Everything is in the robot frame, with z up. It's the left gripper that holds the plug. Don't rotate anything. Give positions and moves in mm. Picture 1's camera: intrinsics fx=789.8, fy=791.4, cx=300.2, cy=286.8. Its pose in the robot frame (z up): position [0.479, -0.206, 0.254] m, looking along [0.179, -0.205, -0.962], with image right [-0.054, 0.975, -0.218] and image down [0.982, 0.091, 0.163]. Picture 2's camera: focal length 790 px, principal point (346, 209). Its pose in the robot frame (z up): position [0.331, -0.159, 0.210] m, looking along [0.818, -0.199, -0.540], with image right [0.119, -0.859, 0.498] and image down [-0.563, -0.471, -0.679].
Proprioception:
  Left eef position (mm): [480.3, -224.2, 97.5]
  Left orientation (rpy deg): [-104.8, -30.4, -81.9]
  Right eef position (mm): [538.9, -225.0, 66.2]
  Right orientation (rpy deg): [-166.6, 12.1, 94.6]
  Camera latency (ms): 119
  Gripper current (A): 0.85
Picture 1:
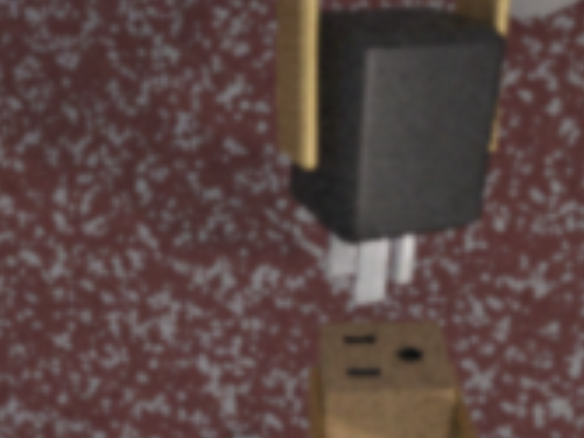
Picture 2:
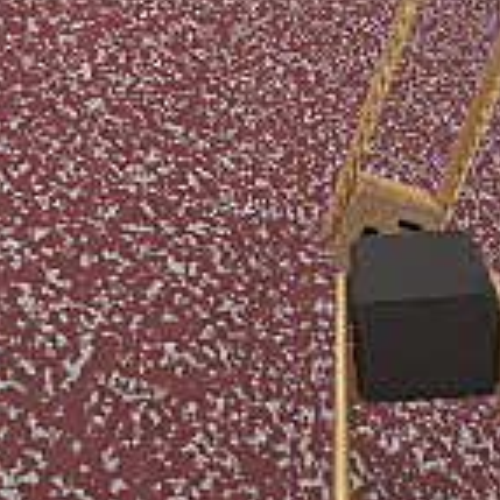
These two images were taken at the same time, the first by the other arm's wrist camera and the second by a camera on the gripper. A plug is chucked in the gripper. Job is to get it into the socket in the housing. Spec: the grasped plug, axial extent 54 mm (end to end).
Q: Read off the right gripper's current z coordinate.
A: 66.2

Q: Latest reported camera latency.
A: 119 ms

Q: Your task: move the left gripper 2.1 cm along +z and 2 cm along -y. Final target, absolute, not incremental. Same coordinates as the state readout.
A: [480.3, -244.2, 118.5]
